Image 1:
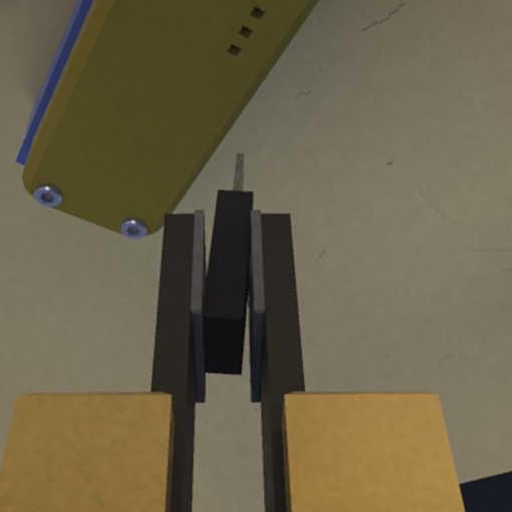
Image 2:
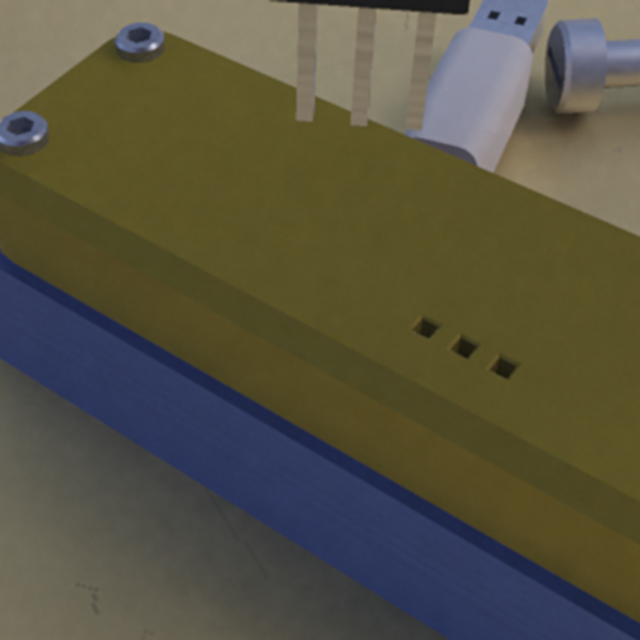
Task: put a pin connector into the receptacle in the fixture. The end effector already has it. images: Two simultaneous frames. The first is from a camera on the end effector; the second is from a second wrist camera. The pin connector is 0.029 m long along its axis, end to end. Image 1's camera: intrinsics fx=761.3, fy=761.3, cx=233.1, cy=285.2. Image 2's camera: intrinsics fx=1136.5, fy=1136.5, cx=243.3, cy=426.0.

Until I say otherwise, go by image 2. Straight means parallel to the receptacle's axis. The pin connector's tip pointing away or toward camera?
toward

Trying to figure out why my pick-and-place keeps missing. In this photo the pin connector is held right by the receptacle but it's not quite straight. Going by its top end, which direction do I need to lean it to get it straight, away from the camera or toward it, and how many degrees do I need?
Toward the camera, 2°

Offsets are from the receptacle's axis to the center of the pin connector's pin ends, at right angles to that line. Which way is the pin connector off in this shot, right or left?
It's off to the left.

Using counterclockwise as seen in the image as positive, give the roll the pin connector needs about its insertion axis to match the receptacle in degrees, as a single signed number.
-28
